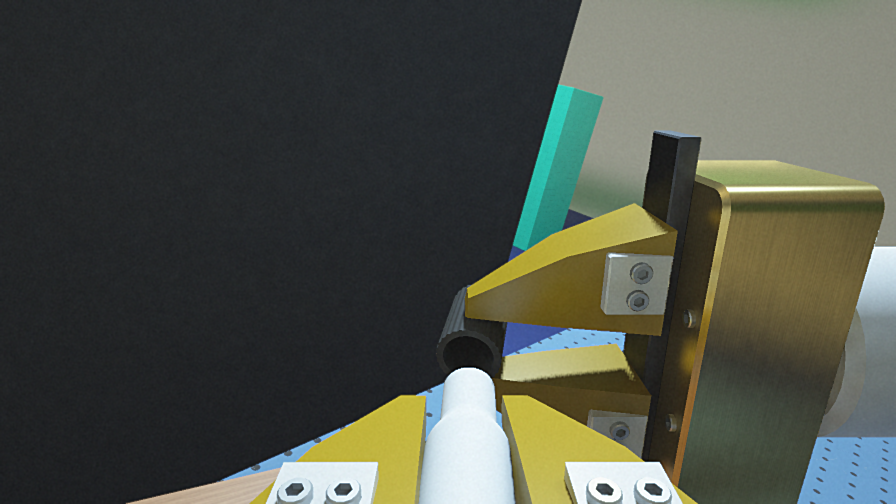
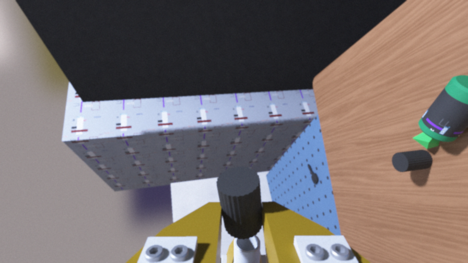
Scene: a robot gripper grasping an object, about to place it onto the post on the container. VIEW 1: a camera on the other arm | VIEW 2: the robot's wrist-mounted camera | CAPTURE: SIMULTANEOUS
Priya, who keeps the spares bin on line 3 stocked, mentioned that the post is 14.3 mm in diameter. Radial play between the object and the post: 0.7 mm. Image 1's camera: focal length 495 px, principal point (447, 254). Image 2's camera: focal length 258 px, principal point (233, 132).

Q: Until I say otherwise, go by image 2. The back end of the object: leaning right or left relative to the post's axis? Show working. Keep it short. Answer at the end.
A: Leading end at (243, 222)
20 mm back along its center line: (239, 194)
If it were straight, that would be at (243, 190)
The difference has a component of 3.9 px left
At about 2.07 px/mm, that's 3.9 / 2.07 = 1.9 mm
Its back end leans asin(1.9 / 20) = 5° that way, so its leading end points right
So: left
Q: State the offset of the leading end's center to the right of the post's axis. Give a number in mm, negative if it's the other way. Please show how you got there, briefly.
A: Leading end at (243, 222), post at (247, 242)
Gap along the axis ≈ 13.2 mm
Pushed straight on, it lands at (243, 241)
Its miss has a component of 4.1 px left
Scale that way ≈ 1.86 px/mm
Offset = 4.1 / 1.86 = 2.2 mm
So: -2.2
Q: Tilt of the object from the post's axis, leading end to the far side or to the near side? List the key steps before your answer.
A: If it were straight, the object would be seen about 47° from end-on
It's seen about 39° from end-on
Its back end leans 47 - 39 = 8° to the near side, so its leading end points to the far side
So: far side
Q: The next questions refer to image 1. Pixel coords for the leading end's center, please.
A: (468, 357)
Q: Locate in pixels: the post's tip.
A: (469, 389)
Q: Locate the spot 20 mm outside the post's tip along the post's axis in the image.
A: (469, 352)
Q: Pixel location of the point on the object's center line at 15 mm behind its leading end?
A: (475, 330)
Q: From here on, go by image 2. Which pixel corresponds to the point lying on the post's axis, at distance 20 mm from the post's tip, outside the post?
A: (247, 212)
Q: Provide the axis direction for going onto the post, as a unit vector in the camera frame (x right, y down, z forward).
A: [0.00, 0.92, 0.40]
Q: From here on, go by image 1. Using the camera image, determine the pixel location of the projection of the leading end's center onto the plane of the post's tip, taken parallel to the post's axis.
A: (467, 382)
